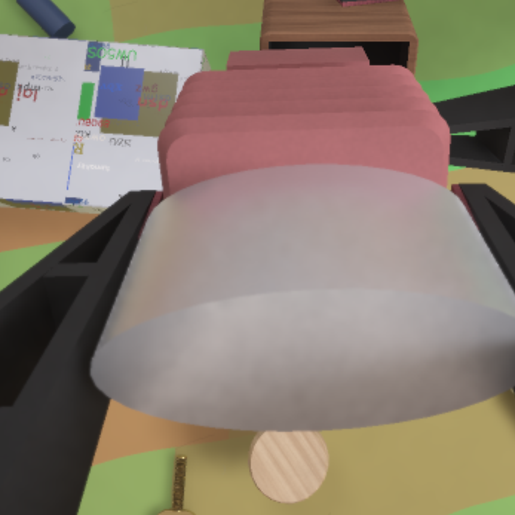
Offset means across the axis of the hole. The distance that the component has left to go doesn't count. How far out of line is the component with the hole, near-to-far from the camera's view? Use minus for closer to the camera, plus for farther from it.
-1.5 mm
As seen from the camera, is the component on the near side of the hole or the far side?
near
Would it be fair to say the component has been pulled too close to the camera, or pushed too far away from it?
pulled
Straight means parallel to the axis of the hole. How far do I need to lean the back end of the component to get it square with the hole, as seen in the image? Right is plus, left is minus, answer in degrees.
-2.0°
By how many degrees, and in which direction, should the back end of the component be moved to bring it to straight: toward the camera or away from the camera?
11.3°, away from the camera
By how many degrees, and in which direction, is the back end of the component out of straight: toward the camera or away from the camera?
11.3°, toward the camera
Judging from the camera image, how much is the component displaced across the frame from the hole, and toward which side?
8.6 mm toward the left
